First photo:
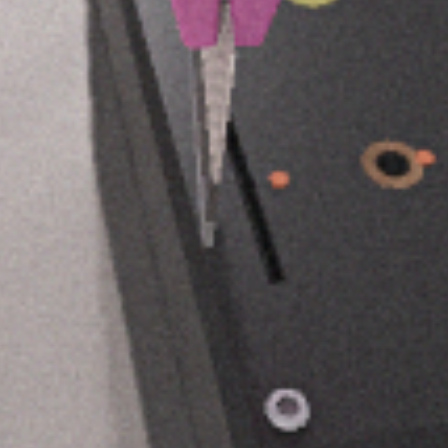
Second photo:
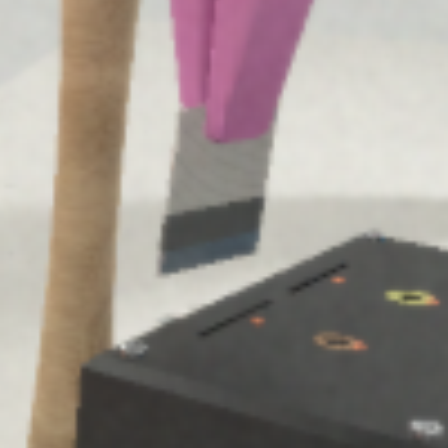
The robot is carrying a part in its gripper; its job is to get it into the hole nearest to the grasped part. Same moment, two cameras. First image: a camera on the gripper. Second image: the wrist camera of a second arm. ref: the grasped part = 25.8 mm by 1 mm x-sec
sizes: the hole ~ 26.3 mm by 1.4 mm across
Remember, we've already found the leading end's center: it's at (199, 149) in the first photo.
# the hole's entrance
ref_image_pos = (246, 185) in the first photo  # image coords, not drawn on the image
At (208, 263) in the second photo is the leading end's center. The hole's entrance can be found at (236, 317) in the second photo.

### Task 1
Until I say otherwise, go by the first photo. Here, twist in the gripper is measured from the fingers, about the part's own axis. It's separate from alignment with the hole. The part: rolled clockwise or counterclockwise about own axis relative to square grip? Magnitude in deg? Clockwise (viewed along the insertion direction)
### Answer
0°
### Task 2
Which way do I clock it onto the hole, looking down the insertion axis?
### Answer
Counterclockwise
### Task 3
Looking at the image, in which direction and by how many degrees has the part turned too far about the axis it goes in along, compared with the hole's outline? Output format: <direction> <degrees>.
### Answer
clockwise 9
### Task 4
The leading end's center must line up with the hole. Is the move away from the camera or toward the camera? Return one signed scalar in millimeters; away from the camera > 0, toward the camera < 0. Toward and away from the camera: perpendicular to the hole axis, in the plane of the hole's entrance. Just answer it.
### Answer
+2.2
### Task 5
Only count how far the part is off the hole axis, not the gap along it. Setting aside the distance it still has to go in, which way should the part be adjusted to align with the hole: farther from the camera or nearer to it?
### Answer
Farther
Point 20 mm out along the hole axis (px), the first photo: (258, 59)
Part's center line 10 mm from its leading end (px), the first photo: (207, 84)
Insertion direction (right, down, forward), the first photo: [0.00, 0.77, 0.64]
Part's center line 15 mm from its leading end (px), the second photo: (221, 173)
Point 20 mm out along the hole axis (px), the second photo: (250, 197)
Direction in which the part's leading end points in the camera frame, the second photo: [-0.09, 0.92, 0.39]
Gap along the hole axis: 7.9 mm
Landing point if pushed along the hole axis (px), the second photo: (203, 309)
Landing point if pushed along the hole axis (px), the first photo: (197, 196)
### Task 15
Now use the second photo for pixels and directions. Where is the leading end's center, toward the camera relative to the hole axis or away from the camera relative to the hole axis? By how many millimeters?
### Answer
Away, 2.1 mm
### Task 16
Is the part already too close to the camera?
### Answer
No
